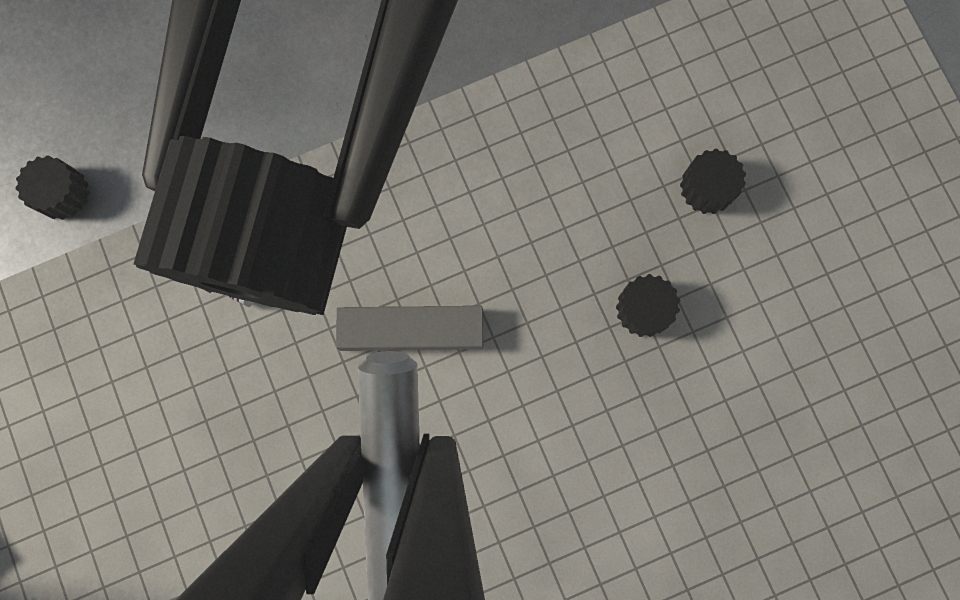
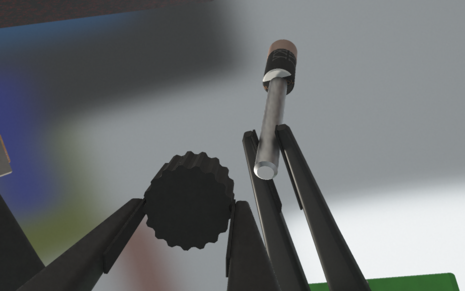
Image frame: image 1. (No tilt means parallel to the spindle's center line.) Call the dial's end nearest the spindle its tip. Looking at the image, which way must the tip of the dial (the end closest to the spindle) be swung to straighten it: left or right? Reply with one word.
right

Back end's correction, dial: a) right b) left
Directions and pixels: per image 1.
b

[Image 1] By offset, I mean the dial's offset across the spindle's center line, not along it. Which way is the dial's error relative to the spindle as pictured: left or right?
Left

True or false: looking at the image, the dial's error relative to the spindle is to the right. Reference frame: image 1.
False

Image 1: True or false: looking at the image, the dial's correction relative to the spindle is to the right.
True

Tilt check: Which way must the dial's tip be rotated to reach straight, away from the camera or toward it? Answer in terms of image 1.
The tip must be rotated 18° away from the camera.

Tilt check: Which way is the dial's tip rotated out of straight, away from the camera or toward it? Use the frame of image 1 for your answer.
The tip is rotated 18° toward the camera.

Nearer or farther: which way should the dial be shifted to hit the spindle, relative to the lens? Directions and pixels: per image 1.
Nearer
